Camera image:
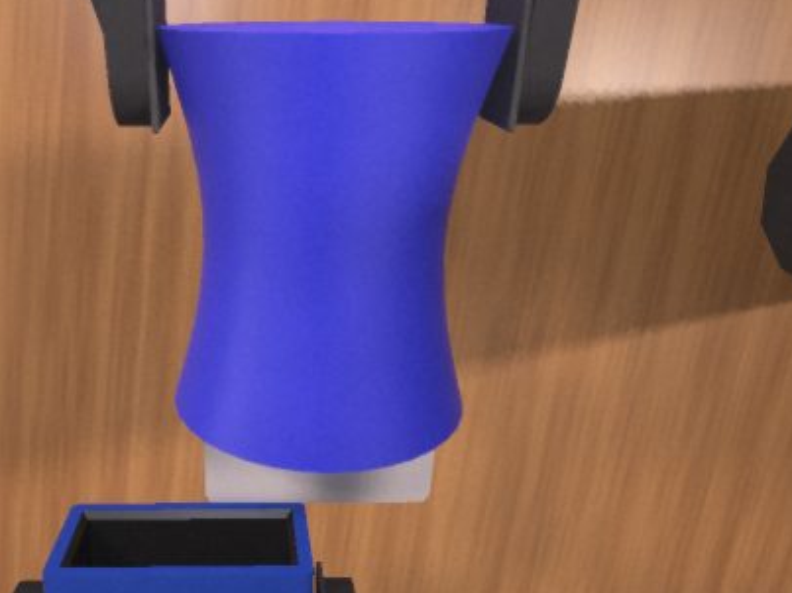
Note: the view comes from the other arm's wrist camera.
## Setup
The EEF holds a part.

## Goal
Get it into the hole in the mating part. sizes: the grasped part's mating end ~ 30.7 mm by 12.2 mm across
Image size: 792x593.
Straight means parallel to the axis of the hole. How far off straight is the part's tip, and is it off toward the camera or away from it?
9°, away from the camera
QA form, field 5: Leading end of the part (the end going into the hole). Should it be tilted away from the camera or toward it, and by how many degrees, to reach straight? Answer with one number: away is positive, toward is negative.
-9°
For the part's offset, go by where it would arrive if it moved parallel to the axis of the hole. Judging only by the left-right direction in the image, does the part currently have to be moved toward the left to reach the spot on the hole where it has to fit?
Yes
